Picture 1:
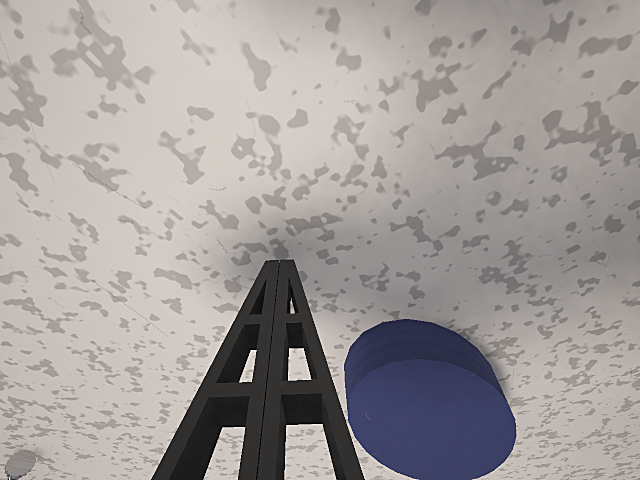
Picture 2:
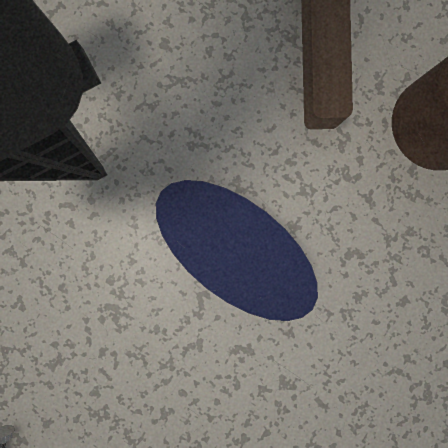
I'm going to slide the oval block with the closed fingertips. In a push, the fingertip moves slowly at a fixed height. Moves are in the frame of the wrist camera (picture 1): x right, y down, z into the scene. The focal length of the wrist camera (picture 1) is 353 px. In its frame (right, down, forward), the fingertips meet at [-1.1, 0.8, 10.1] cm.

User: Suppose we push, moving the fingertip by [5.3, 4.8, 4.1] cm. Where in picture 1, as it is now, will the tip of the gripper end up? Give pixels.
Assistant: [424, 379]

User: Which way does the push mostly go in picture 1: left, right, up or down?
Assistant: right

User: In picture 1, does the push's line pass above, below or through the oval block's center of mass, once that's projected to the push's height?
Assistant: Above it

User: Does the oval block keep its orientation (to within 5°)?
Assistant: No.

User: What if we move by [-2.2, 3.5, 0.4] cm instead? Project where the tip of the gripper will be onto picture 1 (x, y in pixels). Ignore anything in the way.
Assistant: [209, 384]
